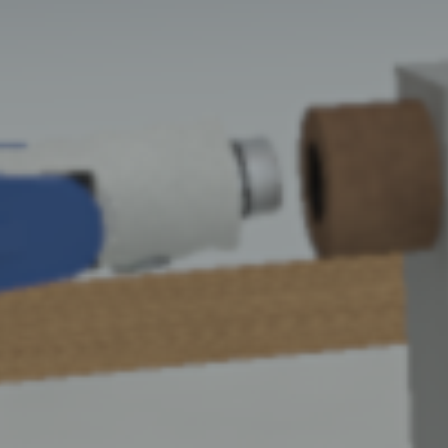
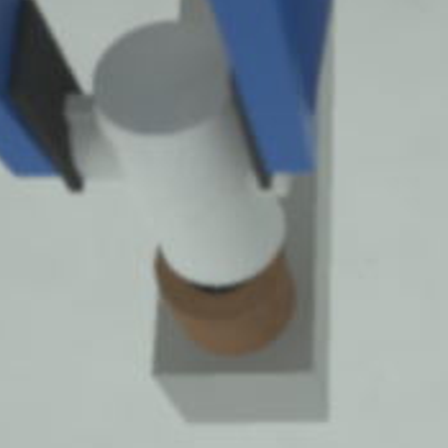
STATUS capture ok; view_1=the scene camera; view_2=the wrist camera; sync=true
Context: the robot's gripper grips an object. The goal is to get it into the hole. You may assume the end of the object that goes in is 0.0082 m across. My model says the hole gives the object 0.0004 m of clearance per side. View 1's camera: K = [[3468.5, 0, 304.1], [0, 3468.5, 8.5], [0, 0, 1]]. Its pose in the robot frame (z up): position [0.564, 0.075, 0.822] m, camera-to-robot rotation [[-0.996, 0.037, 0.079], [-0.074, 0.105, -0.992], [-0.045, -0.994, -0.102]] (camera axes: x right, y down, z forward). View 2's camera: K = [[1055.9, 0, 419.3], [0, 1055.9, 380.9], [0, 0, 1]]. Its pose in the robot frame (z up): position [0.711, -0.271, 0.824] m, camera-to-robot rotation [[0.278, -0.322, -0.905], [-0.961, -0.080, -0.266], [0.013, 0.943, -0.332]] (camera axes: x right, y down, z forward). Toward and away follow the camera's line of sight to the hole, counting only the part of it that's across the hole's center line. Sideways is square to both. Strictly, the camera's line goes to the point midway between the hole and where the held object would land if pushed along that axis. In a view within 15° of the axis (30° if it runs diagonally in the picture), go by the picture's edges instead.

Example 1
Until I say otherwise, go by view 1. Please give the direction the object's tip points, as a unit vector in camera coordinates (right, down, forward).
[0.96, -0.14, 0.22]
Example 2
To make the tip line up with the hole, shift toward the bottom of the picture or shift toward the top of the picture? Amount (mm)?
1.2 mm down
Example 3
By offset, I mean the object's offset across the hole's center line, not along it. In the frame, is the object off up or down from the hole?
up
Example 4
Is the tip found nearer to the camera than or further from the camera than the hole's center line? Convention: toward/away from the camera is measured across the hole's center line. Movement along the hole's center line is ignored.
Further
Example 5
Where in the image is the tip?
(272, 174)
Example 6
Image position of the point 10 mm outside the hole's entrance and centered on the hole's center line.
(220, 190)
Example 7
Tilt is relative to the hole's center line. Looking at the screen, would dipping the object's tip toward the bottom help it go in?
Yes
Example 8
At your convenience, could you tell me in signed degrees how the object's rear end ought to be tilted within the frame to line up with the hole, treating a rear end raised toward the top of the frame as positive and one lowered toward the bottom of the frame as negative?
+4.4°
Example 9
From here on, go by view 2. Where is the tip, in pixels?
(231, 253)
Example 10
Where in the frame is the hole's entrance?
(219, 261)
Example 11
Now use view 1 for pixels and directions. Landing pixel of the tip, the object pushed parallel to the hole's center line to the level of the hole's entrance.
(310, 171)
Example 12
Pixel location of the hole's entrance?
(315, 182)
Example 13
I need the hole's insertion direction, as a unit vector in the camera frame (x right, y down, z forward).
[0.98, -0.07, 0.21]
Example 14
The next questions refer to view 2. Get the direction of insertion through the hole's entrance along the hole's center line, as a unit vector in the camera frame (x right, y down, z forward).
[0.01, 0.33, 0.94]
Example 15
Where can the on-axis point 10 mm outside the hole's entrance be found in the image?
(202, 222)
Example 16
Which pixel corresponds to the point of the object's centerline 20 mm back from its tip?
(192, 151)
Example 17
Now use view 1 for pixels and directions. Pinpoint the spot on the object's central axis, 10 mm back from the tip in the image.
(179, 189)
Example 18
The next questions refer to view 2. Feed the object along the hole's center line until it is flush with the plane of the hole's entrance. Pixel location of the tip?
(237, 267)
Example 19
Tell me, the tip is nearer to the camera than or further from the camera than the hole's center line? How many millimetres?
1.7 mm nearer
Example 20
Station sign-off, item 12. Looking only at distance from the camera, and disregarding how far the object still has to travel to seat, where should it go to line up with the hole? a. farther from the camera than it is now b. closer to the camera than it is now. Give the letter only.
a
